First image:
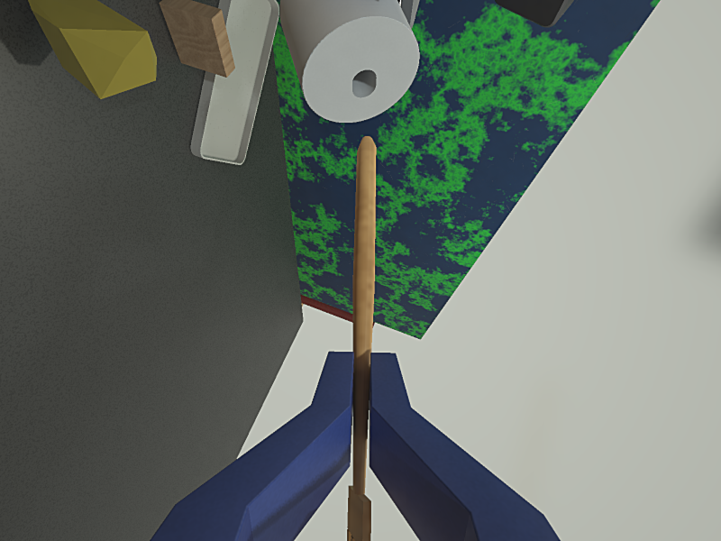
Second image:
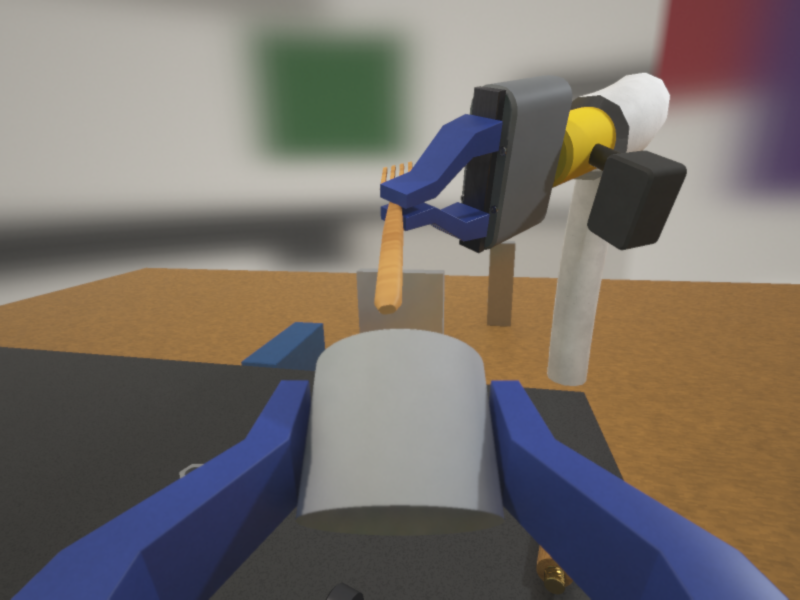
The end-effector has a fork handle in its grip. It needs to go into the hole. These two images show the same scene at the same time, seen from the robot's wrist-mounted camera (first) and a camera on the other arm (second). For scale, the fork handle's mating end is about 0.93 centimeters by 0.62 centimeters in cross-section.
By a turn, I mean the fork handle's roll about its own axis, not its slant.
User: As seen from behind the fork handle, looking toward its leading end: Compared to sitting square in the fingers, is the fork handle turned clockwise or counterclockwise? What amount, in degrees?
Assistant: Clockwise, 12.6°
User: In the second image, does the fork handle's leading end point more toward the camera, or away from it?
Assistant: Toward
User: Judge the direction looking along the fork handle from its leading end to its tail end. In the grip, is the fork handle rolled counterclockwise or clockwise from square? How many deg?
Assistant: Counterclockwise, 12.6°
